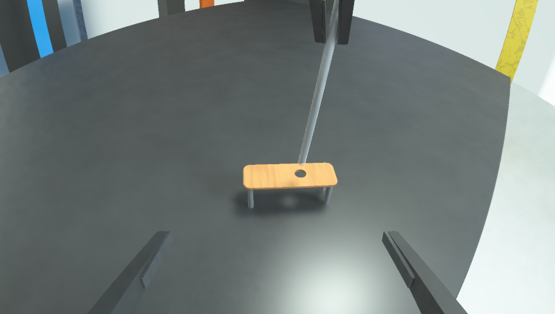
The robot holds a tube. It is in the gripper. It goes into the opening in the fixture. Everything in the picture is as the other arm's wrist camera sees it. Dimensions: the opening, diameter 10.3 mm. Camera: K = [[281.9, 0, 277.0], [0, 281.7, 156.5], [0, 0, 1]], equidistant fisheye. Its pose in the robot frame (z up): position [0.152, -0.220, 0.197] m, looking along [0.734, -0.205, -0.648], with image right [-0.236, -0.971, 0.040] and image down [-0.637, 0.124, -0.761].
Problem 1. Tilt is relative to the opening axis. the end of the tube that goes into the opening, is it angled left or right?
left
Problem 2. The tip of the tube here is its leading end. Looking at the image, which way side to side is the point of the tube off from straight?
Left
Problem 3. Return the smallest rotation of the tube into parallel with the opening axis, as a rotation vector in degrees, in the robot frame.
[-5, 3, 0]
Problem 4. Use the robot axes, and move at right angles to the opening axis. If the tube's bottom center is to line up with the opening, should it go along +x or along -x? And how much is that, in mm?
8 mm +x
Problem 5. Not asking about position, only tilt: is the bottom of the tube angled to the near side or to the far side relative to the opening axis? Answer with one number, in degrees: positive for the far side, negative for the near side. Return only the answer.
1
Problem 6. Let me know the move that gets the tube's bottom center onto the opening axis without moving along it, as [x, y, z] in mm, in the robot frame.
[8.0, -3.7, 0.0]
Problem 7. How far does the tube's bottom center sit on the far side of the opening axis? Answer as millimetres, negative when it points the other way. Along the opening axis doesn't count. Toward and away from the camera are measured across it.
-9
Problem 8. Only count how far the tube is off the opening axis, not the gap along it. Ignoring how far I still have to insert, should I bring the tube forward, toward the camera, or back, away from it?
I should bring it back.
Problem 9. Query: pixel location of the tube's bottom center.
[301, 163]
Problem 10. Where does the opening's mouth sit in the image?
[300, 173]
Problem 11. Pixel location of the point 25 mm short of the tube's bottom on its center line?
[307, 139]
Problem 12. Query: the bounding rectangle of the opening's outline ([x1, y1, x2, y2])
[294, 169, 306, 177]
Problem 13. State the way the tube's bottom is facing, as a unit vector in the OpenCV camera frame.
[-0.13, 0.74, 0.66]
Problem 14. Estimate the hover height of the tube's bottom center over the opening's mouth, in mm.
19
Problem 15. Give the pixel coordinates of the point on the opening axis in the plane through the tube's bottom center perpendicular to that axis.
[302, 156]
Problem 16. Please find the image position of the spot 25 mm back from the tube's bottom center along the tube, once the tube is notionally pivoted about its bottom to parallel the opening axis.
[304, 138]
